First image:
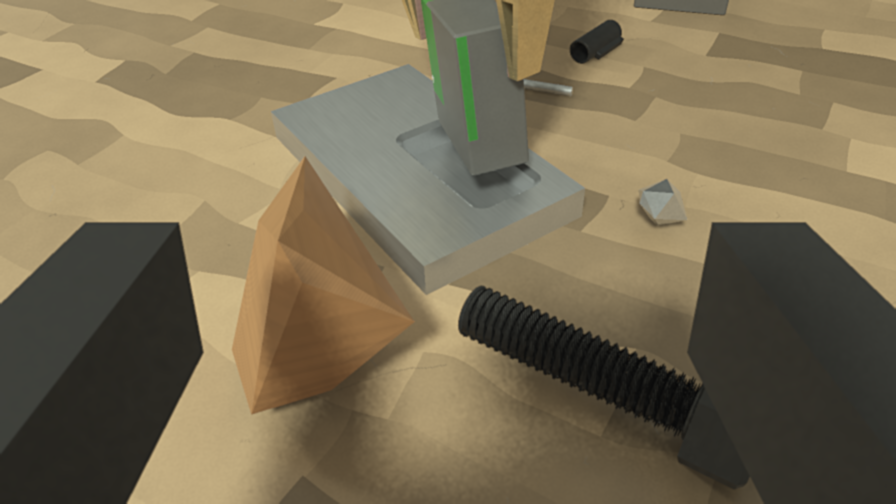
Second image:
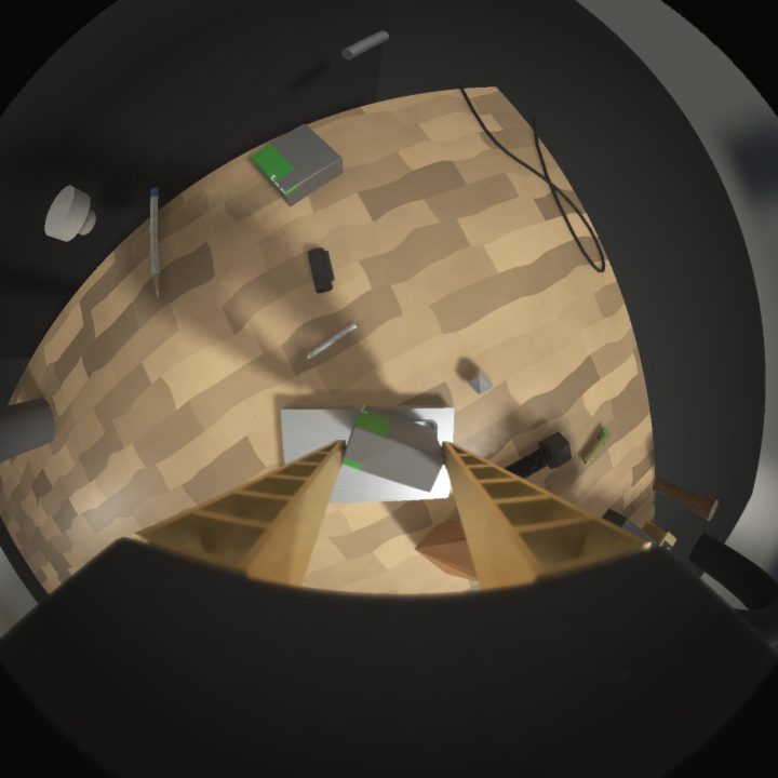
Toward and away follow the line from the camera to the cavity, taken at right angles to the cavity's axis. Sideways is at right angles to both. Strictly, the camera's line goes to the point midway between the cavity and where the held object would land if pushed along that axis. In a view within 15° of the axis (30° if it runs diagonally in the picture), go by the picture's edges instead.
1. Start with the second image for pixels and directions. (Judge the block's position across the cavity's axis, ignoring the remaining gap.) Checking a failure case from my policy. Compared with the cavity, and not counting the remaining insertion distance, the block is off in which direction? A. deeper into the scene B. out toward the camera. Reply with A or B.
B
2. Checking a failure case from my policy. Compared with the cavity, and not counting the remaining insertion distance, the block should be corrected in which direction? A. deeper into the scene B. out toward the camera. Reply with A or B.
A
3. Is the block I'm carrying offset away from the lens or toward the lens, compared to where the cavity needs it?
It's offset toward the lens.
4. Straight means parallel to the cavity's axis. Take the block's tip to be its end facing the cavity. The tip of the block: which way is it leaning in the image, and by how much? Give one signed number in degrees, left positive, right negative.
-8°
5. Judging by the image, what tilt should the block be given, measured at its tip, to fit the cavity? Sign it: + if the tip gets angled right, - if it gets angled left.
-8°
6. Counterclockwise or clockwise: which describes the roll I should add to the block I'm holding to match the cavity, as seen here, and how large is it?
Counterclockwise, 19°.
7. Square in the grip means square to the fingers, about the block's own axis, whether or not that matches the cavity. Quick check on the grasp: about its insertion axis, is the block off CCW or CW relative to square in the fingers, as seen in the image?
CW
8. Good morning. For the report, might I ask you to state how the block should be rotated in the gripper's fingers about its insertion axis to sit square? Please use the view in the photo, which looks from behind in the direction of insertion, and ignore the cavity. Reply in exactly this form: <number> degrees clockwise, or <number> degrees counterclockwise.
19 degrees counterclockwise
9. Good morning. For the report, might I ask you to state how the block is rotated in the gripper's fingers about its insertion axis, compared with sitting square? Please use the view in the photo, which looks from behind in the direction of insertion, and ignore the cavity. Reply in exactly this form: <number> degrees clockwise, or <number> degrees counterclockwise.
19 degrees clockwise
